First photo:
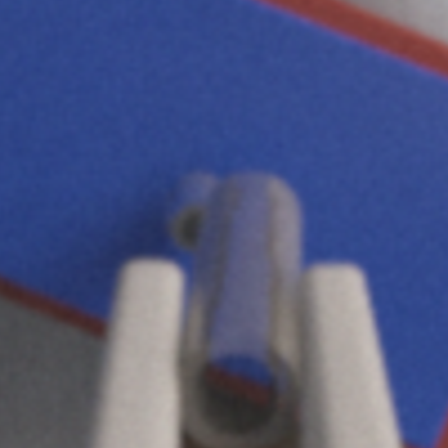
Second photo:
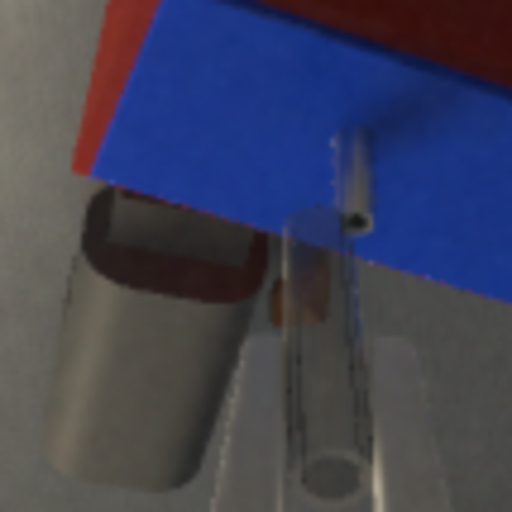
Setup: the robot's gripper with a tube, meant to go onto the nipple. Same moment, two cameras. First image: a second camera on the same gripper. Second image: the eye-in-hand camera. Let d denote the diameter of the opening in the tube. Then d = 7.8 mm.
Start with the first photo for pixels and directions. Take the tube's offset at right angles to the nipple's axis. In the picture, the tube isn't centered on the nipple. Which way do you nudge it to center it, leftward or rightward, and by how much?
Leftward, 6.3 mm
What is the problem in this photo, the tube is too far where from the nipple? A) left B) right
B
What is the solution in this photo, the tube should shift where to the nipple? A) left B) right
A
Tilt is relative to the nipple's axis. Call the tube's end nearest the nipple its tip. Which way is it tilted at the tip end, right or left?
right
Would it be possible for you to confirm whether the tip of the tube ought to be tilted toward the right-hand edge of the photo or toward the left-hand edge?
It ought to be tilted toward the left-hand edge.
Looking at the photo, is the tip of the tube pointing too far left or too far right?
It's pointing too far right.
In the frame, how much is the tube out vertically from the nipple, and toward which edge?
1.4 mm, toward the top edge
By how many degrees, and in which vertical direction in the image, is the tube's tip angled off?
8° up
